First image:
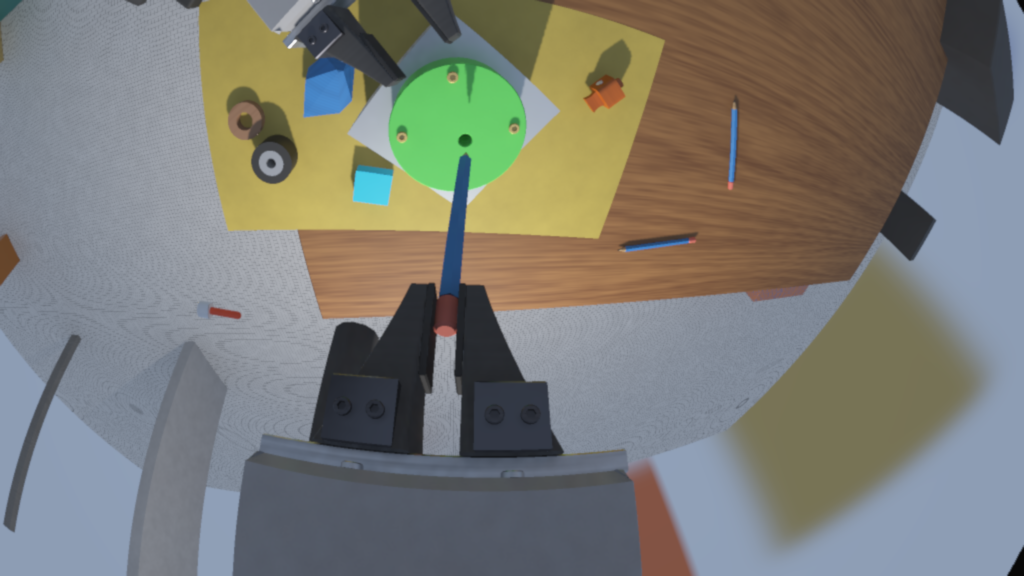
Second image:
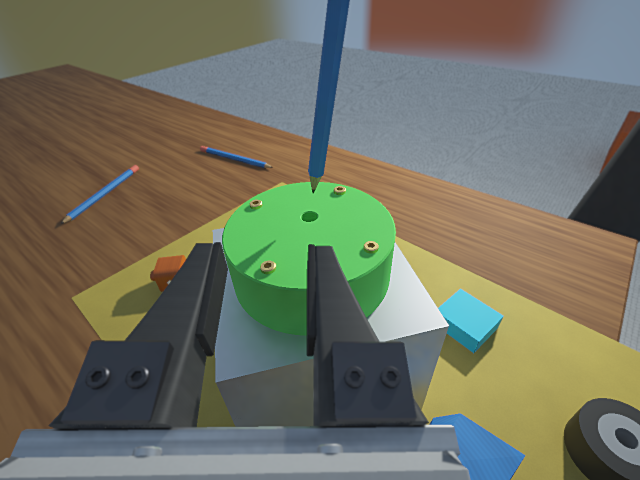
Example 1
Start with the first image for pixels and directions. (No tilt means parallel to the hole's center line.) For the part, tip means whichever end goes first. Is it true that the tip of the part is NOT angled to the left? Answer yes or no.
yes

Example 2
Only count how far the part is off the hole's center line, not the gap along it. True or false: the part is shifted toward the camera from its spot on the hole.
False

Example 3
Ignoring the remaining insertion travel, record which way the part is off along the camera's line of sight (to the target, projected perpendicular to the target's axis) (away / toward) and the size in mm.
Away, 2.9 mm

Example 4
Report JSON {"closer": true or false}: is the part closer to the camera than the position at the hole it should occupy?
{"closer": false}

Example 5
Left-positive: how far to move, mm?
-1.5 mm

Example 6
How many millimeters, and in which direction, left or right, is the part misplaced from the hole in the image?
1.5 mm, left
